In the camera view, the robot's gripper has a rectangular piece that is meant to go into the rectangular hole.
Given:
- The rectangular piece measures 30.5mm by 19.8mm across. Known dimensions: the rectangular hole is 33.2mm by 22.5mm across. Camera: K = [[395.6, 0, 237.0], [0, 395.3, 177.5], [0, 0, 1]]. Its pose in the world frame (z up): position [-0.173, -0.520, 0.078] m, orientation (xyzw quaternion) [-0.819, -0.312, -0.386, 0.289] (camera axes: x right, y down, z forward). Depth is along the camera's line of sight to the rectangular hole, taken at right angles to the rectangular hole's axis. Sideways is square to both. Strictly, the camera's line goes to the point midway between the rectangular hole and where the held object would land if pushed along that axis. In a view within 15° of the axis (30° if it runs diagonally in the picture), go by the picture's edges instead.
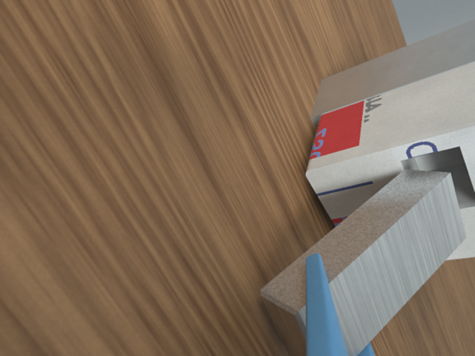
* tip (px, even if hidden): (436, 201)
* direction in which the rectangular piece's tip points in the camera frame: [0.76, -0.49, 0.42]
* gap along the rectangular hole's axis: 0.76 cm
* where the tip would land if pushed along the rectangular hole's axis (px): (435, 189)
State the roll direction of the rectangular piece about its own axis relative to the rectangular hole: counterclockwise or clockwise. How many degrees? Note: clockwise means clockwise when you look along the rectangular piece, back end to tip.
0 degrees
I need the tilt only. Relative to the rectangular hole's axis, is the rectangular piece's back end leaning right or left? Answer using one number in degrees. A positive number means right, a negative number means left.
-32
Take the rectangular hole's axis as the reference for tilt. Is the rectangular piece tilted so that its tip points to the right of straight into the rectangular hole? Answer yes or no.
yes
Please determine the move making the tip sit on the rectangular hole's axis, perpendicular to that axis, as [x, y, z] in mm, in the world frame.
[-2.7, 0.0, 2.6]
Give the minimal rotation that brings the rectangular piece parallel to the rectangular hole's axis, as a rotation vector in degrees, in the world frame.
[-31, 0, 13]
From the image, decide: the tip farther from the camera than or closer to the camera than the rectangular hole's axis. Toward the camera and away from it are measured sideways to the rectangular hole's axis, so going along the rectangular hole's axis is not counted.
farther
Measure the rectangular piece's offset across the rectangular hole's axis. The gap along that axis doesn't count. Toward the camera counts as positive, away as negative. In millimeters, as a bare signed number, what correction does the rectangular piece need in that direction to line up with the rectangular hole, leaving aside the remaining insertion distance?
3.1
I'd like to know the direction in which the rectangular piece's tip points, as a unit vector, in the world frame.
[0.22, 0.83, 0.51]
